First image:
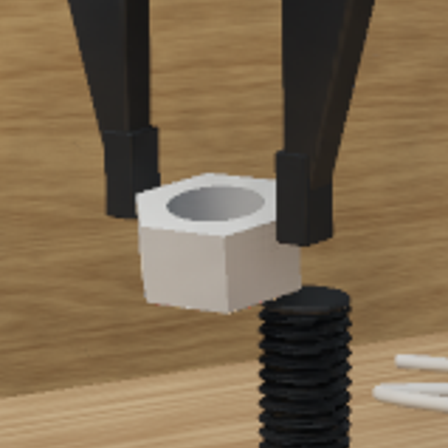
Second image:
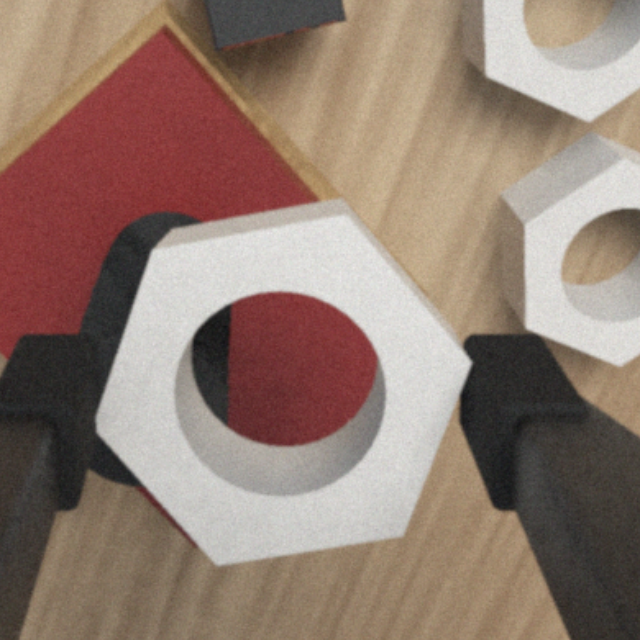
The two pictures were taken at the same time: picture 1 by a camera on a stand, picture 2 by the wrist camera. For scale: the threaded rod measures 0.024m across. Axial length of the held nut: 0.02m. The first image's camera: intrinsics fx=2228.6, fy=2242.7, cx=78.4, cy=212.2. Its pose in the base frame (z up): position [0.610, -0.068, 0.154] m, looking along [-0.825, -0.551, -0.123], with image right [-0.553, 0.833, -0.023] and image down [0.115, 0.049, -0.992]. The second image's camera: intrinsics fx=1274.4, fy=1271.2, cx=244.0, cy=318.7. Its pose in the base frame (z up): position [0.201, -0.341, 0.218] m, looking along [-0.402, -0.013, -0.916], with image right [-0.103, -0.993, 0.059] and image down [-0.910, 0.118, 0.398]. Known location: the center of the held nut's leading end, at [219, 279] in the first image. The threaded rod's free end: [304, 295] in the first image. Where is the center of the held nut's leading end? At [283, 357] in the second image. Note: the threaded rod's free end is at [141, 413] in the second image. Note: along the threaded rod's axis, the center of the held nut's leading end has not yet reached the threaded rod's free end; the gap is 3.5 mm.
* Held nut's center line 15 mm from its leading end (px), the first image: [216, 223]
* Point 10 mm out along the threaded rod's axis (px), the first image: [304, 256]
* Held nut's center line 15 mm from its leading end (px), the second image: [280, 384]
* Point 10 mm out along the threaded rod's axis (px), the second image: [135, 445]
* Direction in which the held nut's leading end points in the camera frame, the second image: [0.05, -0.19, 0.98]
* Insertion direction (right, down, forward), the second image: [0.00, -0.34, 0.94]
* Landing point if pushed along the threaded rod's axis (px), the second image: [283, 347]
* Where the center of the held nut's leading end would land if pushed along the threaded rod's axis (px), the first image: [220, 292]
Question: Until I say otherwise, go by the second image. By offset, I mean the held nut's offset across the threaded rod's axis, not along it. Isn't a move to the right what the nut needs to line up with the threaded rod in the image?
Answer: No
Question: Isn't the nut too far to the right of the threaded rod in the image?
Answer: Yes
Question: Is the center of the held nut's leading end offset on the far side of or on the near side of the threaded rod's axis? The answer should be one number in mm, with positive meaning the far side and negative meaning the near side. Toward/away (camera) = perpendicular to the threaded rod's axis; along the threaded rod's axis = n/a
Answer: -11
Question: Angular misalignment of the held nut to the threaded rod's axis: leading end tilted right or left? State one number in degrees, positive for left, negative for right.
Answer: -4
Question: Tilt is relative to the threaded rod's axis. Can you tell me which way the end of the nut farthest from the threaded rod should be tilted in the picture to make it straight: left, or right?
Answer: Right
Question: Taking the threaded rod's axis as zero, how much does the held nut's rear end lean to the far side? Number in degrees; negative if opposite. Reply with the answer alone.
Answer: -9
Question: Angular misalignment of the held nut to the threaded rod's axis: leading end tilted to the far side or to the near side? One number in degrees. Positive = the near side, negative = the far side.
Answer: -9
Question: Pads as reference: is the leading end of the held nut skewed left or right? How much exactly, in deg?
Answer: 3° right
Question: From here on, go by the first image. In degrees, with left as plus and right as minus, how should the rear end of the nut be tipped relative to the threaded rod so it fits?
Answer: -2°
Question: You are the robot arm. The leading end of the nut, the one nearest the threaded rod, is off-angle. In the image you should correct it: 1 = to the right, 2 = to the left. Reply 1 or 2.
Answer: 2
